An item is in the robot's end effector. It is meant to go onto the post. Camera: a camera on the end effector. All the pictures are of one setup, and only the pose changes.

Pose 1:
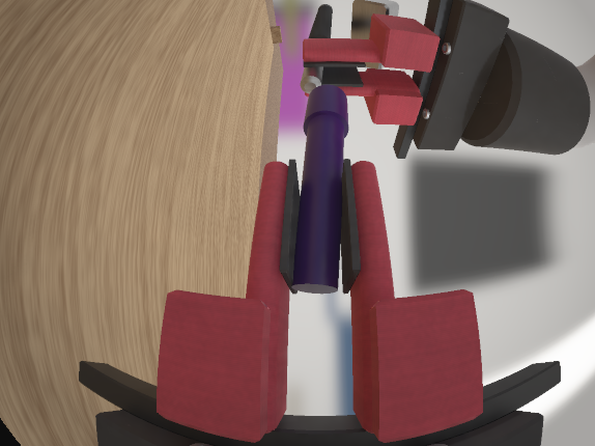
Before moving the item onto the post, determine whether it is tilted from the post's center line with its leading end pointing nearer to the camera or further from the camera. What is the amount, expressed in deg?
0°
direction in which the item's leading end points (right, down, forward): [0.07, -0.83, 0.55]

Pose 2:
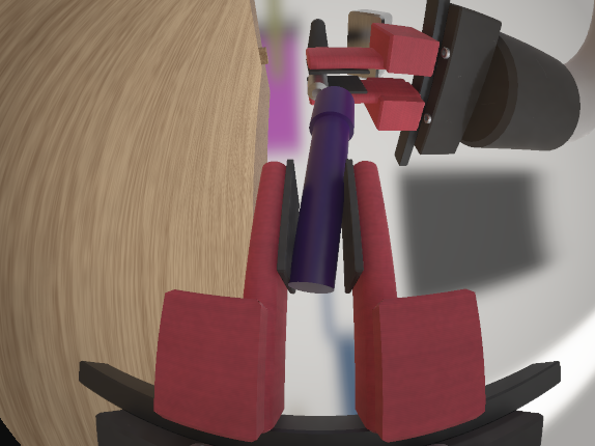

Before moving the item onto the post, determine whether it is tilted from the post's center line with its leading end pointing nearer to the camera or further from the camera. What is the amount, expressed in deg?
3° nearer
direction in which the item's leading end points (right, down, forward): [0.12, -0.82, 0.56]

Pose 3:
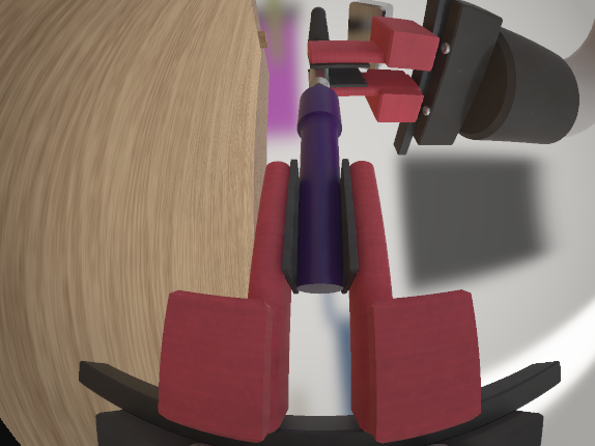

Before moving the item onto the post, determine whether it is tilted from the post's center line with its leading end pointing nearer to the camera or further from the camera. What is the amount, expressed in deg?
0°
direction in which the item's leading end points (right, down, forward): [0.01, -0.83, 0.56]

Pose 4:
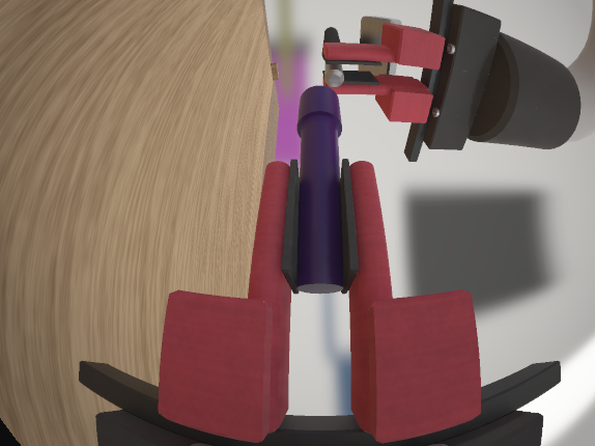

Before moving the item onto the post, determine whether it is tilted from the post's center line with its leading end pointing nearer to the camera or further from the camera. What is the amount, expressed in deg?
9° nearer
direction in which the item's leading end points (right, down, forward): [0.01, -0.83, 0.56]

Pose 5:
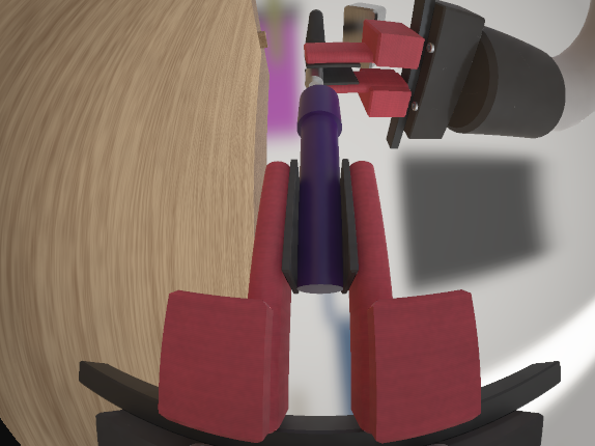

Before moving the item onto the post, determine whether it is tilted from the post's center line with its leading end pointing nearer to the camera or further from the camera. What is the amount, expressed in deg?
1° nearer
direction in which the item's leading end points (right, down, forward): [0.00, -0.84, 0.55]

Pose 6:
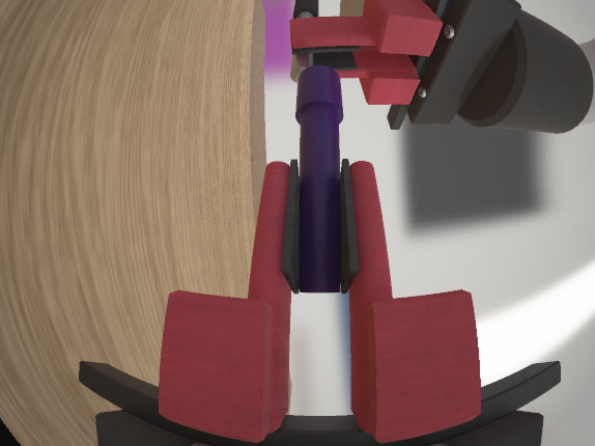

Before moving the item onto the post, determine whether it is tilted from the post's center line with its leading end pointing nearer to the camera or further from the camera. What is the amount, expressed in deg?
0°
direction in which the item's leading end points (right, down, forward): [0.00, -0.94, 0.33]

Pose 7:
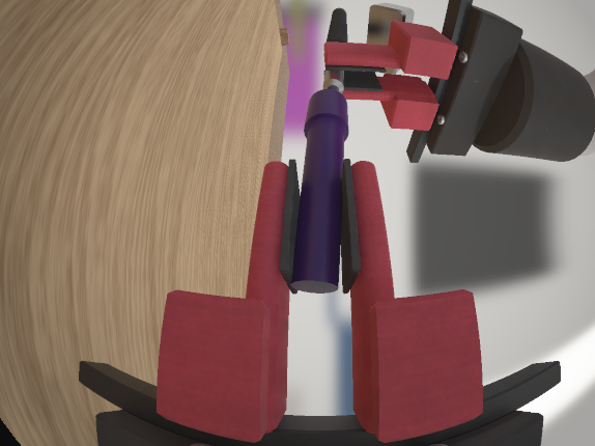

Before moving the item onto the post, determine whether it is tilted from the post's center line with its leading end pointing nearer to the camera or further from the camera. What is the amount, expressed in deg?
2° further
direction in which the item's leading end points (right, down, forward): [0.07, -0.80, 0.59]

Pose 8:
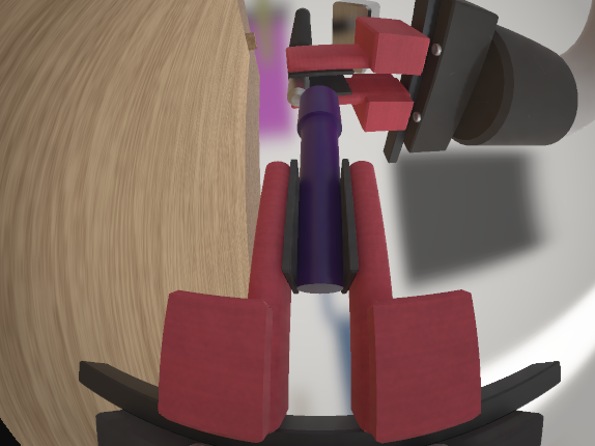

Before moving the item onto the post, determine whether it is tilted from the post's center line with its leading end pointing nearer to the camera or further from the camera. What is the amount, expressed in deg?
0°
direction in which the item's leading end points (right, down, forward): [0.01, -0.83, 0.56]
